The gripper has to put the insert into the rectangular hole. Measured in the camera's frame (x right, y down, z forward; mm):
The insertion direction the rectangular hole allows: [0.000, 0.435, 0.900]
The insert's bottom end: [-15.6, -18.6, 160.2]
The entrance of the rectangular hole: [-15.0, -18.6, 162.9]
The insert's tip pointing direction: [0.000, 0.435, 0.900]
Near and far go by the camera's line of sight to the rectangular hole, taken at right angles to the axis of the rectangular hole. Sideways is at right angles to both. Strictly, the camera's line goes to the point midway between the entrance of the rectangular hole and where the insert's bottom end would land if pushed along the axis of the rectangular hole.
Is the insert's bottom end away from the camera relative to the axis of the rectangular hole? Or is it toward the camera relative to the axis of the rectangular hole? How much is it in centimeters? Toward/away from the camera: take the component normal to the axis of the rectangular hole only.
toward, 0.10 cm
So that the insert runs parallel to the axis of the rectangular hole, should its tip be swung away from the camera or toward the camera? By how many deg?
0°
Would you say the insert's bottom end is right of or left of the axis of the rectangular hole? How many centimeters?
left, 0.08 cm
